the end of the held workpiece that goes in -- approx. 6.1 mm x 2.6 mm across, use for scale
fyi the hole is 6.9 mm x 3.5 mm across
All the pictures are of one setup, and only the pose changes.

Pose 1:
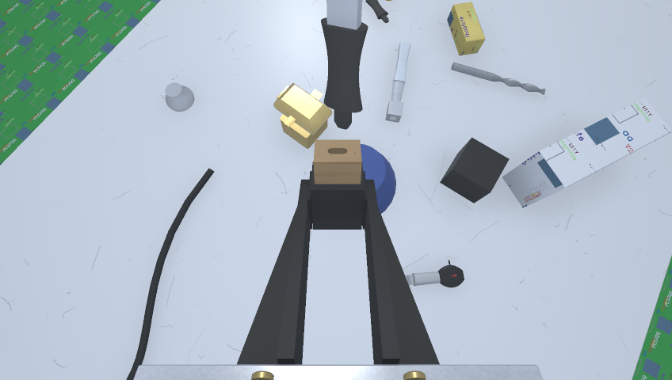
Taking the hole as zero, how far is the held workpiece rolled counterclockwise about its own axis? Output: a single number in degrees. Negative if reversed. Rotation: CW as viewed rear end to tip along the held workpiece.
-23
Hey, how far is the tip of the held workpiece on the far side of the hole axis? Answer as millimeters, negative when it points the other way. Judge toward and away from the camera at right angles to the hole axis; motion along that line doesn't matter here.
-0.7
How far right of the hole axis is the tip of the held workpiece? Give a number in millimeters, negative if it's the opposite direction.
1.7
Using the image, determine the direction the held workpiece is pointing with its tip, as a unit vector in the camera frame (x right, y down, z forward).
[0.00, 0.64, 0.77]

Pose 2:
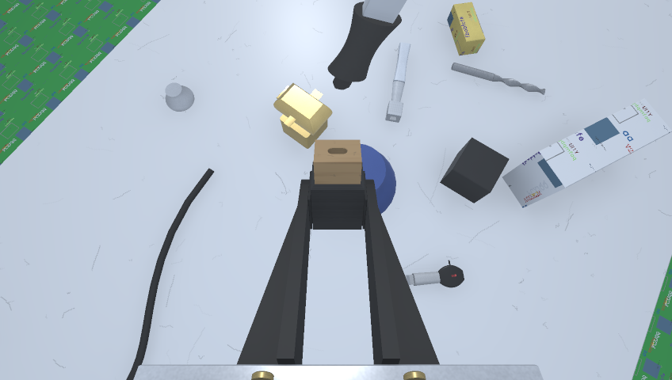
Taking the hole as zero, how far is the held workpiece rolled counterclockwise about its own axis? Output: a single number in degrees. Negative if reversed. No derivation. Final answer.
2
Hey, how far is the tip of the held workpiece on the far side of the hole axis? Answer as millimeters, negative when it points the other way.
11.0
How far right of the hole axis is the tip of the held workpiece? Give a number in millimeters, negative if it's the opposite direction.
0.5
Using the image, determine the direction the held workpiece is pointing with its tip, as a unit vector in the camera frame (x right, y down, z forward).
[-0.27, 0.27, 0.92]

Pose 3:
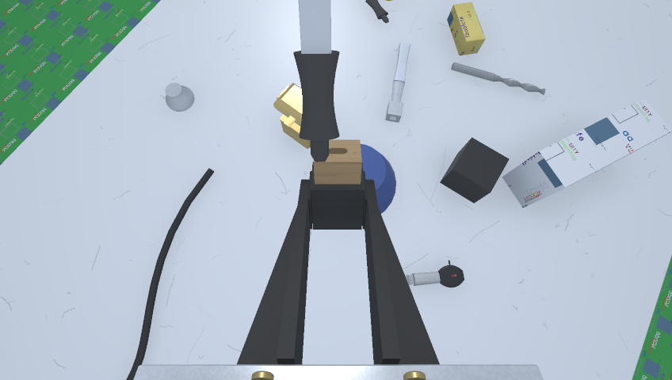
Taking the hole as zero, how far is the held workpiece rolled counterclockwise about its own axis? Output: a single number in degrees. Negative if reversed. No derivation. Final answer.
2
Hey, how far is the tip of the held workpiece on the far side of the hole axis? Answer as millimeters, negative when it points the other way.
-8.6
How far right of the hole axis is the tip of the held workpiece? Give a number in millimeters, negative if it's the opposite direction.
-6.1
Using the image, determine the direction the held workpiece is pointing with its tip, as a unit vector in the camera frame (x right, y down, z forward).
[0.01, 0.84, 0.55]

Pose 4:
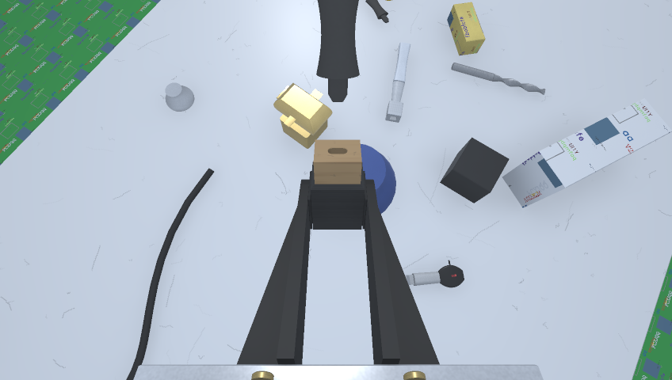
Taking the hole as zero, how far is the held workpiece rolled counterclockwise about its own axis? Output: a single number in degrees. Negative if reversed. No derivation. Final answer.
0
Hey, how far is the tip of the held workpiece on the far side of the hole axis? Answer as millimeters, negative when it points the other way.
0.0
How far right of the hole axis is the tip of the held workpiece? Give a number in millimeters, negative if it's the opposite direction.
0.0
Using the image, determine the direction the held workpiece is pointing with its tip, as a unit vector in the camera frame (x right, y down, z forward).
[0.00, 0.73, 0.69]

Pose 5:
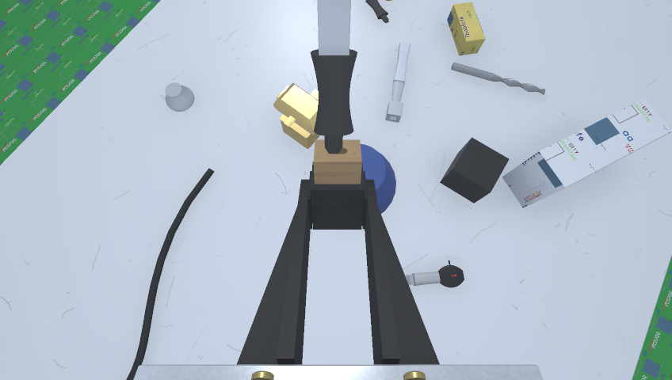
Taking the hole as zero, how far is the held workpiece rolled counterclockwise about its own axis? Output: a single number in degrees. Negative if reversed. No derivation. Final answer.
1
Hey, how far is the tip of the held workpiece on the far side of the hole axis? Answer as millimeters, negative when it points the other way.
-4.4
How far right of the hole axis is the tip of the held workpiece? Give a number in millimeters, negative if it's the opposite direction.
-1.4
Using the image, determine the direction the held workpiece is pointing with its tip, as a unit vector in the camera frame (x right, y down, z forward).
[-0.01, 0.73, 0.69]

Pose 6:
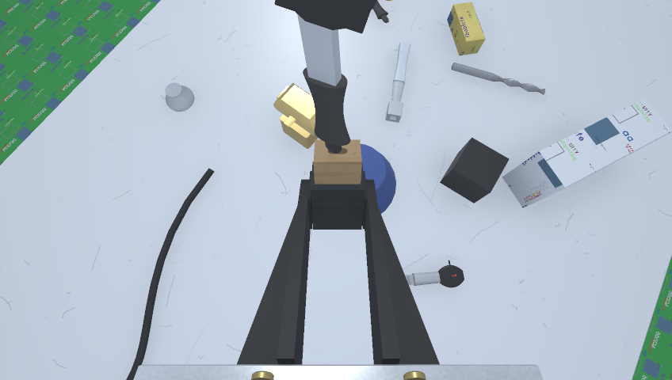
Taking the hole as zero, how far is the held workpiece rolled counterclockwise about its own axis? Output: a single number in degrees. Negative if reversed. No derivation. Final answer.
-29
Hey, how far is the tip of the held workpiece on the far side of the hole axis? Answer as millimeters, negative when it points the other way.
-2.1
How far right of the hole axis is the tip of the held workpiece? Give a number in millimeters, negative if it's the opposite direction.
-1.2
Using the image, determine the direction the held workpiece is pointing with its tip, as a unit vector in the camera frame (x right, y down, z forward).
[0.07, 0.47, 0.88]

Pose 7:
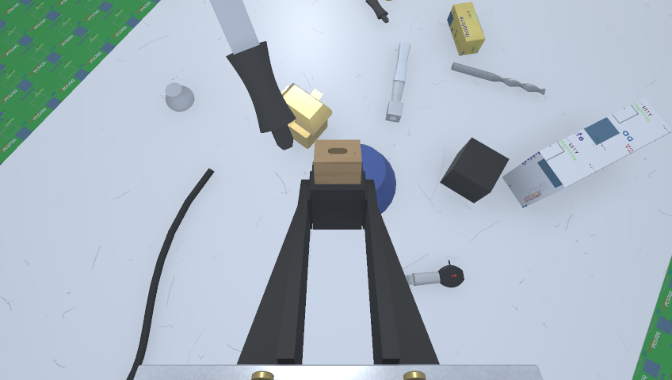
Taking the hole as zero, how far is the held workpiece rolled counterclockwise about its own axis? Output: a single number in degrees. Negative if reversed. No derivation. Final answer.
20
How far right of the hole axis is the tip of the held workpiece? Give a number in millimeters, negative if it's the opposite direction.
-17.5
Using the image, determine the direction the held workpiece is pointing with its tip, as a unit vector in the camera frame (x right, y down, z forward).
[0.29, 0.80, 0.53]

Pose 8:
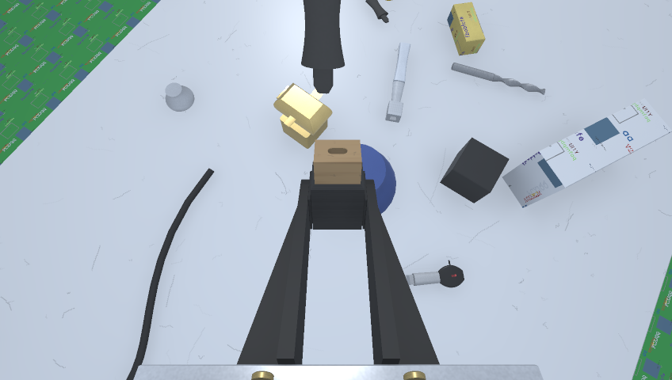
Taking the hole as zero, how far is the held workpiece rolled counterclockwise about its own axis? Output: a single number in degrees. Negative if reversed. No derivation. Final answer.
-4
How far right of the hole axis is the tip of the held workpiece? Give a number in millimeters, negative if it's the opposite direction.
-4.5
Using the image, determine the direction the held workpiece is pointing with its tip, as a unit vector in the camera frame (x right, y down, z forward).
[-0.01, 0.73, 0.69]
